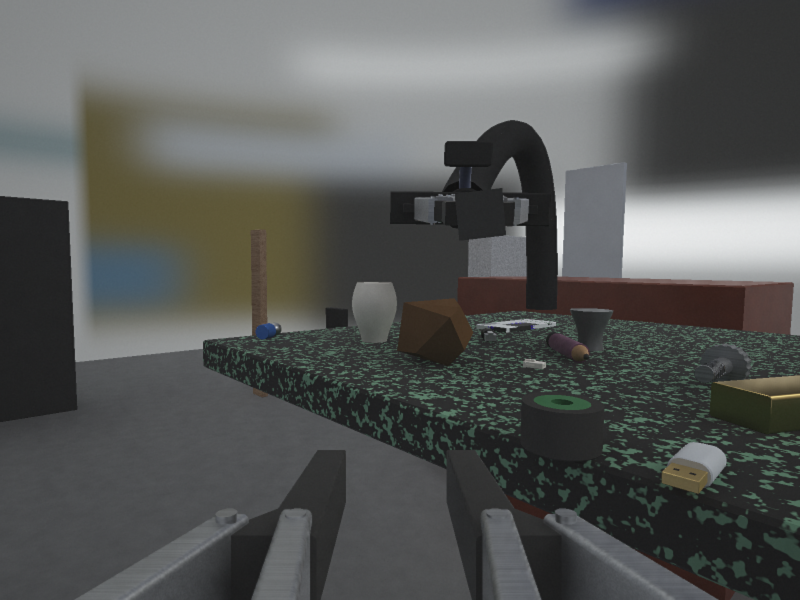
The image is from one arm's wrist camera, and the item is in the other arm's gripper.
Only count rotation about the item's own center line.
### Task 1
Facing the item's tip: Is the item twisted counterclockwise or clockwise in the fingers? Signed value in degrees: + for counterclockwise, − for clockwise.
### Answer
8.0

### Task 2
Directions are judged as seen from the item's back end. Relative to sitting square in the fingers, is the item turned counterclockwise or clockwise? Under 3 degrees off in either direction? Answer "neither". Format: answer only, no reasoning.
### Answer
Clockwise
